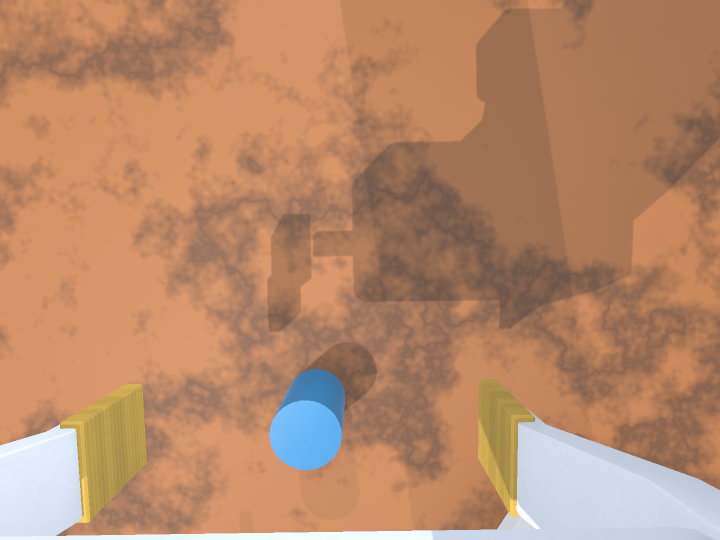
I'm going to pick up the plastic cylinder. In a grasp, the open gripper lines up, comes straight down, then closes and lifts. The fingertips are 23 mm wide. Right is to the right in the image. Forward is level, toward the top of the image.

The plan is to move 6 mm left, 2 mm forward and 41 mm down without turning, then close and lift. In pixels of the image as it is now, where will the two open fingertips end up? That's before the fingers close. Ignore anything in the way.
[190, 369] and [430, 366]

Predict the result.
It slips out as the fingers close.
